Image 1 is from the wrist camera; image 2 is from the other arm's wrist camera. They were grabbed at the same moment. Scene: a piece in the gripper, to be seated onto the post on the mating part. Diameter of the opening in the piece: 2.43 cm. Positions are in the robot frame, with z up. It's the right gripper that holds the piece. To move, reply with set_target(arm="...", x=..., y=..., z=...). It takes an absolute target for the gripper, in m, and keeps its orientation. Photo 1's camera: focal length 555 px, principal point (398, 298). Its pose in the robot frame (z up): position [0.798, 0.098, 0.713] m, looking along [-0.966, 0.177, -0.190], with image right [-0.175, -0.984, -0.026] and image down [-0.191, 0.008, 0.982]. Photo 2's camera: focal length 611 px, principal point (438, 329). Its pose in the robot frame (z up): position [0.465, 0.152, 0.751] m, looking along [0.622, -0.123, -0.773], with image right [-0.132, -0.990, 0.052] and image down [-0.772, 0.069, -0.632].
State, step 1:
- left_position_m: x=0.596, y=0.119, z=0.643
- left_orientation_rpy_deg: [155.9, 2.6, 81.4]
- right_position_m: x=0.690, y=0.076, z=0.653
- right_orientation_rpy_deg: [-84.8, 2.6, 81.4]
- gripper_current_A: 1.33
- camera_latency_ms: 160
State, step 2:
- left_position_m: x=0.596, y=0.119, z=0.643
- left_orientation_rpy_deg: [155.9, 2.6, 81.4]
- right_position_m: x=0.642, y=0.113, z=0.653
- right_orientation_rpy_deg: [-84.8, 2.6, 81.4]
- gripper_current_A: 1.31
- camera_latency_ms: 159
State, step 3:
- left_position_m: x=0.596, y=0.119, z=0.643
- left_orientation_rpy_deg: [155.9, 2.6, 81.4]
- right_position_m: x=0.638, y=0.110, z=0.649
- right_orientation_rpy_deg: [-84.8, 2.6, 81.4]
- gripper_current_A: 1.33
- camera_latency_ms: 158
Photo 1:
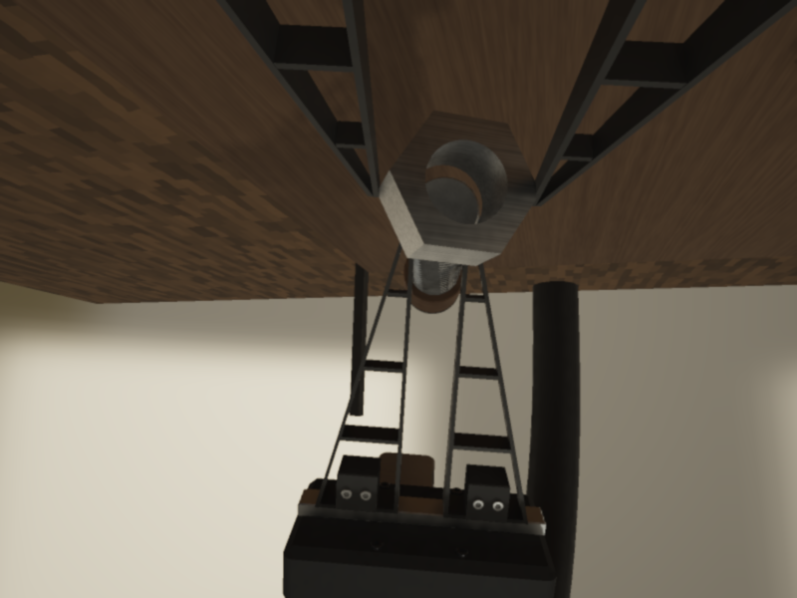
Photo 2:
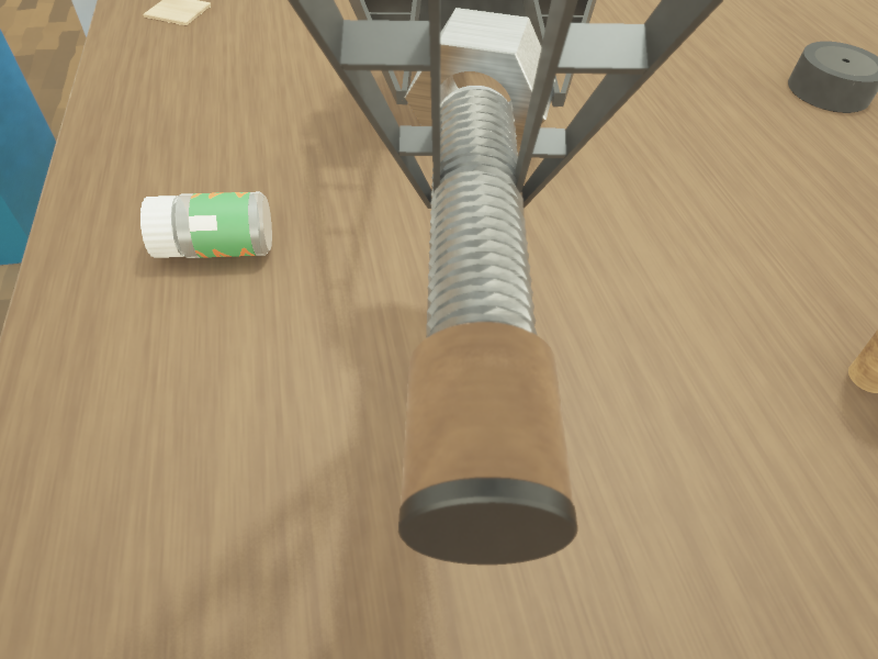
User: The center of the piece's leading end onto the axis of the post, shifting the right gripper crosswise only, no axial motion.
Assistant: set_target(arm="right", x=0.638, y=0.110, z=0.649)
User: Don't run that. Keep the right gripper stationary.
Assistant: set_target(arm="right", x=0.638, y=0.110, z=0.649)
